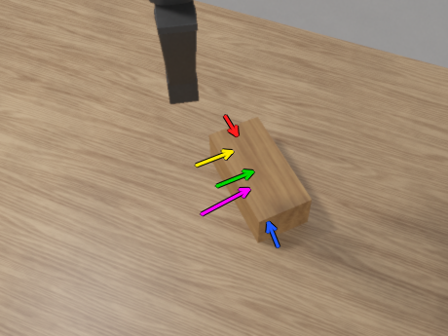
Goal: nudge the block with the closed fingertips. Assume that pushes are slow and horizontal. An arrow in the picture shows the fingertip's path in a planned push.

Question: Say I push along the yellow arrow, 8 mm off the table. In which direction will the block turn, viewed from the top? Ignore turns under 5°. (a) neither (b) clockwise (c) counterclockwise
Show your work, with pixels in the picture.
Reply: The push goes from [196, 165] to [231, 151].
In the picture, it goes mostly right.
The center of mass is at [257, 177]. Projected to the push's height, it's at [257, 184].
The push's line passes above the center of mass.
Pushing right, above the center of mass, turns it clockwise.
Answer: b
